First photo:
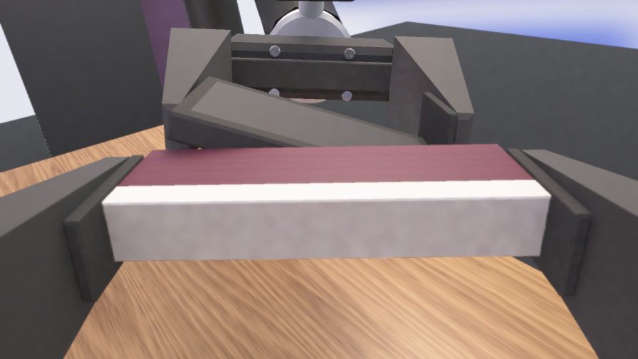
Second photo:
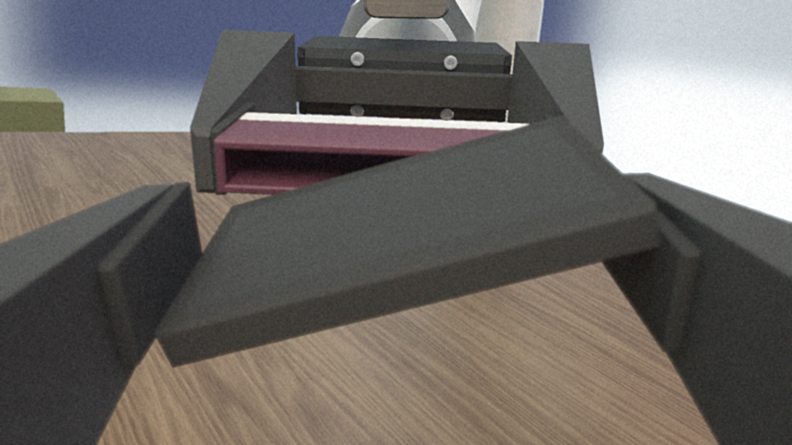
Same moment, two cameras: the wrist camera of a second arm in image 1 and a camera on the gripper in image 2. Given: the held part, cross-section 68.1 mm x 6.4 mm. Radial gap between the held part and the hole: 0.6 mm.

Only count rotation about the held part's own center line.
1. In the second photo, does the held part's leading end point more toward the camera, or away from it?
away
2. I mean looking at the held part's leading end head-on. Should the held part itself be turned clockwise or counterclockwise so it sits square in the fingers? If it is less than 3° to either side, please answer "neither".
counterclockwise
